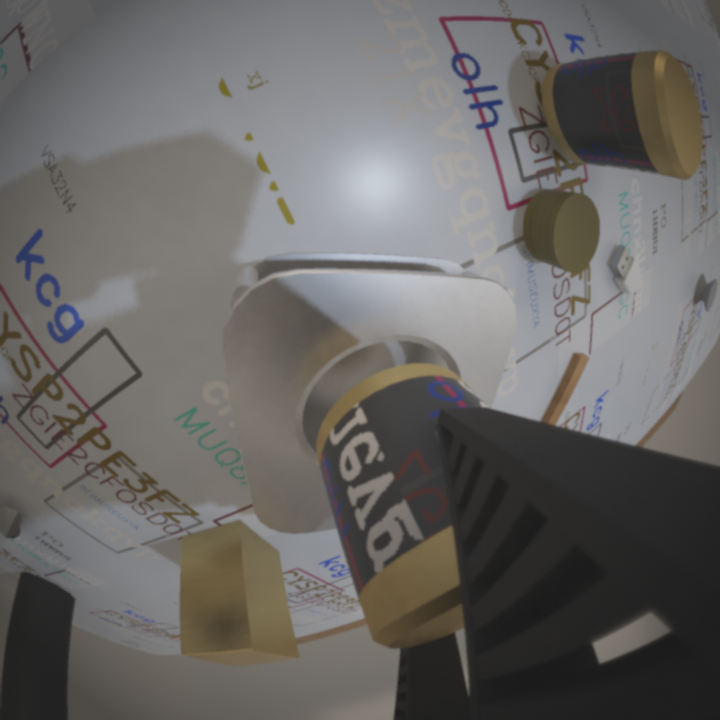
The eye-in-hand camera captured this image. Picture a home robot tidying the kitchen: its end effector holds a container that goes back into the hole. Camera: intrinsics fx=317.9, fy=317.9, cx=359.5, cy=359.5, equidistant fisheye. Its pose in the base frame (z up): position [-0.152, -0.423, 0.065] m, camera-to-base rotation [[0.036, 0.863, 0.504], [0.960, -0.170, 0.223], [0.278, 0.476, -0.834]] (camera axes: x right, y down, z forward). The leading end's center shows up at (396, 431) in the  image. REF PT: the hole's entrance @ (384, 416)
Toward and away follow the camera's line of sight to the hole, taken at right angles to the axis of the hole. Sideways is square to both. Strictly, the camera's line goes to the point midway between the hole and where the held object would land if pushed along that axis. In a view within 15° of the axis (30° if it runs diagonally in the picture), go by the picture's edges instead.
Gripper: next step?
It's lined up and straight, so push it straight in.
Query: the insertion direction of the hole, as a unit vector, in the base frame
[0.00, 0.00, -1.00]
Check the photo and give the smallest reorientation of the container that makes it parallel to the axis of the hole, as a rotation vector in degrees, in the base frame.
[0, 0, 0]
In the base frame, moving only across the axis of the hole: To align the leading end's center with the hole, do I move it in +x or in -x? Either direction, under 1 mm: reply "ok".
ok
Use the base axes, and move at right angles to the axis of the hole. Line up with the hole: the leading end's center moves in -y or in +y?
-y
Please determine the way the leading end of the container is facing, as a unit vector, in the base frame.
[0.00, 0.00, -1.00]
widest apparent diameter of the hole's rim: 162 px
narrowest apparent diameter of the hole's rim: 117 px
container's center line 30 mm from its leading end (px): (450, 527)
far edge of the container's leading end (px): (416, 467)
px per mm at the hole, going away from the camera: 2.6
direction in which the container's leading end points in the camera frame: [-0.28, -0.48, 0.83]
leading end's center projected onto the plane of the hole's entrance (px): (387, 415)
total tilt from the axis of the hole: 0 deg
